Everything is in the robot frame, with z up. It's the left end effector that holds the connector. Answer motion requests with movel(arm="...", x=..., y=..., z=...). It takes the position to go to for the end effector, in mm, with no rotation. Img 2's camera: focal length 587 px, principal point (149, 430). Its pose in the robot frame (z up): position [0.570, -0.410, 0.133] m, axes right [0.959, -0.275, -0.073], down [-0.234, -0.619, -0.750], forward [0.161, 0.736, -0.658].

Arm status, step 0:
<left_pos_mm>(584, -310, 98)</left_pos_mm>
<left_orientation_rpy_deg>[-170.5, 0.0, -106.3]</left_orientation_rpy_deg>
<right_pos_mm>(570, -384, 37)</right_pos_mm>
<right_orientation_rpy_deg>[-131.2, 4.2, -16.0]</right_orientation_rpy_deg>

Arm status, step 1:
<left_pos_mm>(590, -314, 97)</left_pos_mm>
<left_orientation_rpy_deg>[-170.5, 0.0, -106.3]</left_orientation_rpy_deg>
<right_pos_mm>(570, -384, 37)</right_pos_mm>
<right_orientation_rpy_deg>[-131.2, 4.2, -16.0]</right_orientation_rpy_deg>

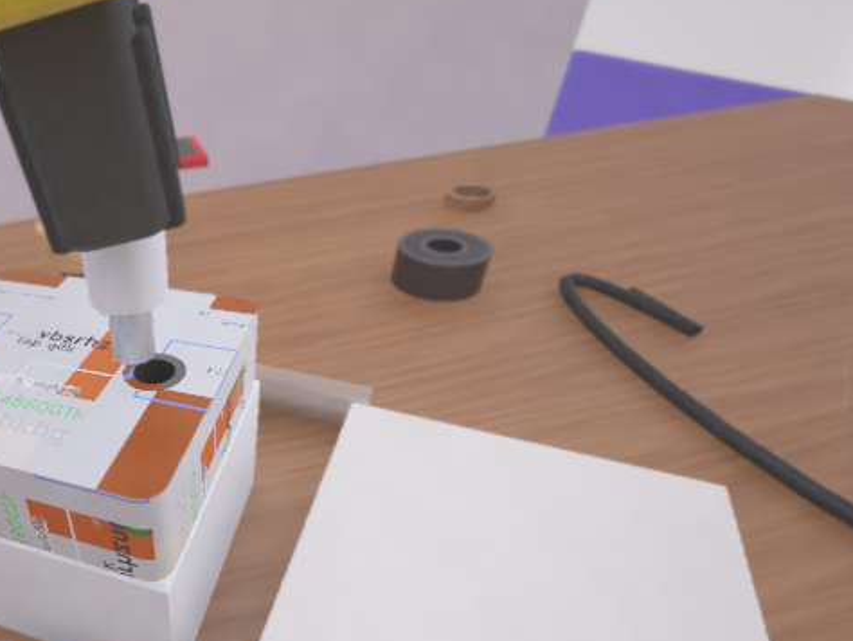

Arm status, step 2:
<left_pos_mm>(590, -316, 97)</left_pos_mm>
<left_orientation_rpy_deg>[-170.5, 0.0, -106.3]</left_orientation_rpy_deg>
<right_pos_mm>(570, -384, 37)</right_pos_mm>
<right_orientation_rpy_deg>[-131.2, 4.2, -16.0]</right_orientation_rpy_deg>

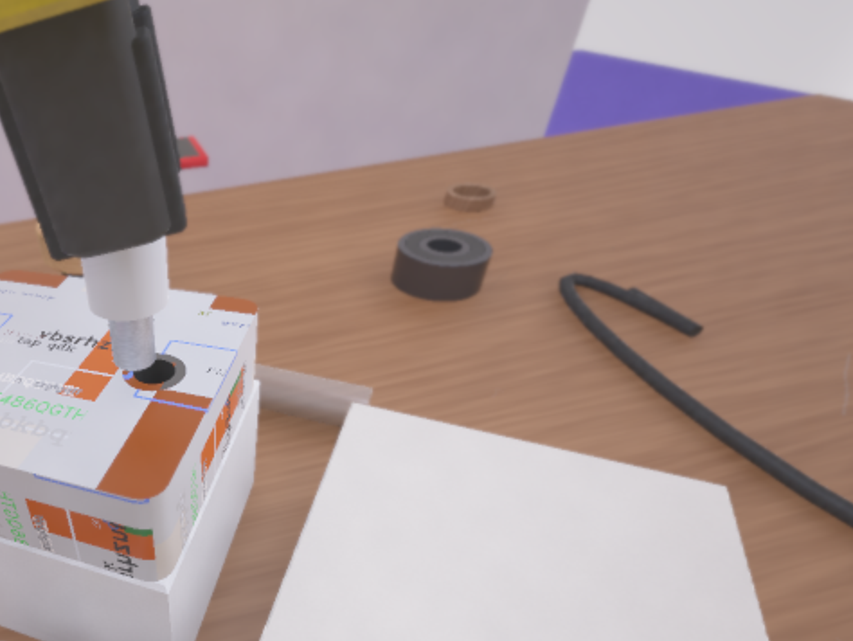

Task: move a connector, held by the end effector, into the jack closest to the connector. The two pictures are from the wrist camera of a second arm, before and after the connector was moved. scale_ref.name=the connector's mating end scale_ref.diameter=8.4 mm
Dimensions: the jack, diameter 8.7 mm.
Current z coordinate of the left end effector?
97

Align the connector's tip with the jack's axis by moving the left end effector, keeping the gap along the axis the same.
movel(arm="left", x=594, y=-316, z=97)
